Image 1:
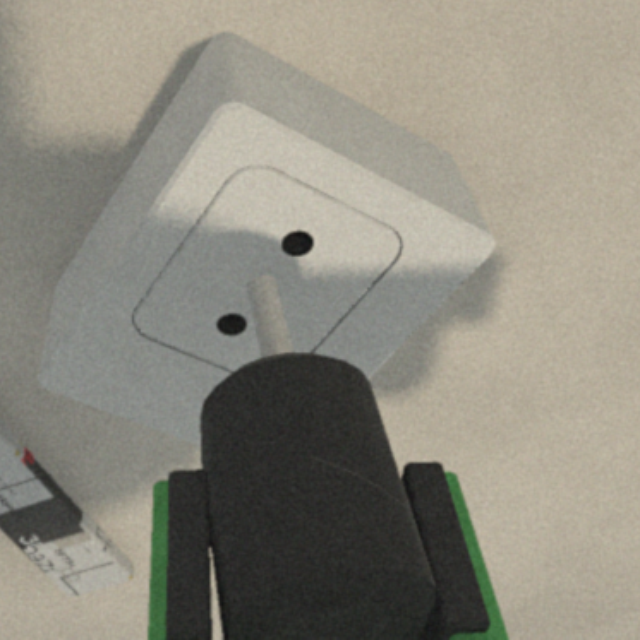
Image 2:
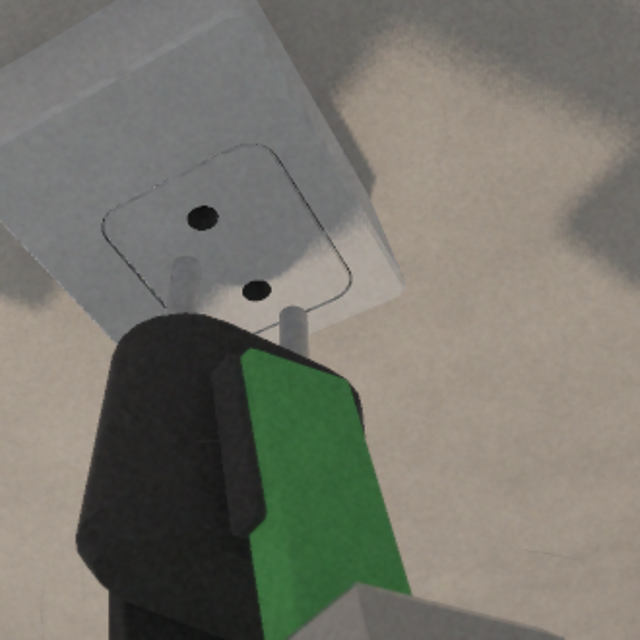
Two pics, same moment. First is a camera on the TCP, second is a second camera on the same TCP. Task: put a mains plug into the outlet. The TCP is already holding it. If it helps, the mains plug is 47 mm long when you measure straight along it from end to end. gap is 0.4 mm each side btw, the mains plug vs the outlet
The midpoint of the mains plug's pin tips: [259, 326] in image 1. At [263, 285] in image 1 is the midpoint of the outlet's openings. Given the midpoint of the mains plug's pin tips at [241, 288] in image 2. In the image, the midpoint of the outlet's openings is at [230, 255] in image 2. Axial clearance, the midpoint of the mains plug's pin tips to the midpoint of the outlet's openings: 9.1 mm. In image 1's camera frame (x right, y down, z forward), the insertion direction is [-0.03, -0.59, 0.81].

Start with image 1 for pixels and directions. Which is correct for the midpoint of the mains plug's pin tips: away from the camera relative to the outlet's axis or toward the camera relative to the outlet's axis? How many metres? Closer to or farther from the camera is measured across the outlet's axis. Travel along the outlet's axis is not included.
0.000 m
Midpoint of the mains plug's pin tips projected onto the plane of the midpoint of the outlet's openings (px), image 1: [254, 287]
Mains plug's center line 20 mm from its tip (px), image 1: [284, 443]
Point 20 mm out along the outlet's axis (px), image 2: [247, 348]
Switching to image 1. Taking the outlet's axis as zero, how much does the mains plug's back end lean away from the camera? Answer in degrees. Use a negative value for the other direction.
8
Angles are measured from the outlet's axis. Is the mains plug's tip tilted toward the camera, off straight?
Yes.
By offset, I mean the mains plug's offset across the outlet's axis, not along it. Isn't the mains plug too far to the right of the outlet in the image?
No
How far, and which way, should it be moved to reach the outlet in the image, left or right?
1 mm right
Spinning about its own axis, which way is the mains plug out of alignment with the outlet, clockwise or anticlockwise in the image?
It's out anticlockwise.
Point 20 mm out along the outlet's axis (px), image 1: [274, 378]
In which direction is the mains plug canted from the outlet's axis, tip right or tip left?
Left
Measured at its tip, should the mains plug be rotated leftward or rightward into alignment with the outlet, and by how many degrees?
Rightward, 5°
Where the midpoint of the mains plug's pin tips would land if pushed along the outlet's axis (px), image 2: [233, 249]
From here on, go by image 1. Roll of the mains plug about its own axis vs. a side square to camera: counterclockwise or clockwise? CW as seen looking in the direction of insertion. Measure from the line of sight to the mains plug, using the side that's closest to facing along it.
Clockwise
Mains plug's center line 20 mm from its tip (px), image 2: [236, 394]
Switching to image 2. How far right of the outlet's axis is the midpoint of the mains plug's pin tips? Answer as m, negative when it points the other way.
0.001
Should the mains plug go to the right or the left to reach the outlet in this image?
The left
